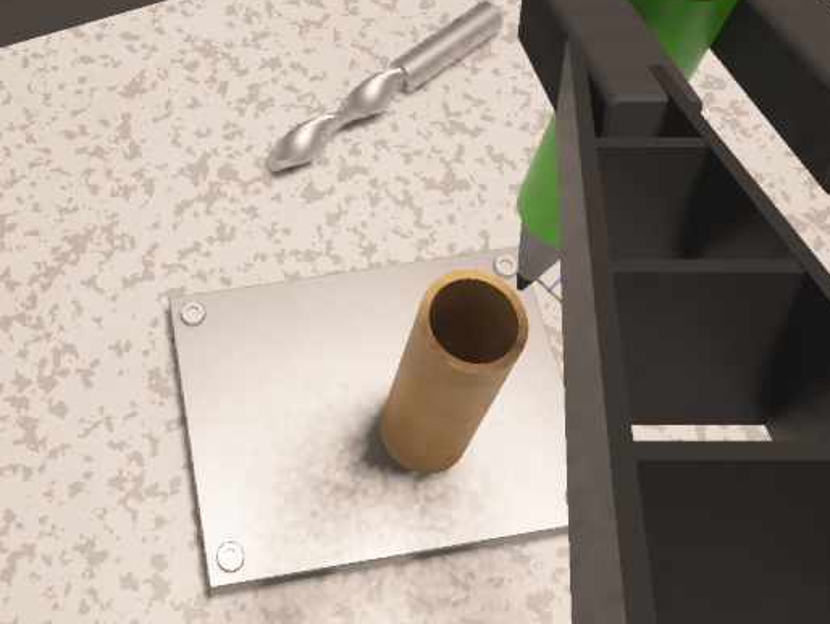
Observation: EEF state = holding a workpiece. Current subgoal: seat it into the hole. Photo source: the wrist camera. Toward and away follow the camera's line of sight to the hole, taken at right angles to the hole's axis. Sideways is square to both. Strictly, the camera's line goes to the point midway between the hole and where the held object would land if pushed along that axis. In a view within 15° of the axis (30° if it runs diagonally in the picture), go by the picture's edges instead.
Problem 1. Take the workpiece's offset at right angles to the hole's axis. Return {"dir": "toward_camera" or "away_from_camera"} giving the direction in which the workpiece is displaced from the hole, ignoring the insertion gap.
{"dir": "away_from_camera"}
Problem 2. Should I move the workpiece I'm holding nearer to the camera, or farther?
I should move it nearer.
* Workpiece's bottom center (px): (520, 287)
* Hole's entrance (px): (473, 320)
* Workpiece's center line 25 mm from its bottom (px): (551, 226)
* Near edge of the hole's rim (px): (455, 357)
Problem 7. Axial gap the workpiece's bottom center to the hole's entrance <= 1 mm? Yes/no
No
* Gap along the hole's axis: 1.20 cm
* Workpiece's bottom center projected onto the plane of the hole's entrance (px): (507, 312)
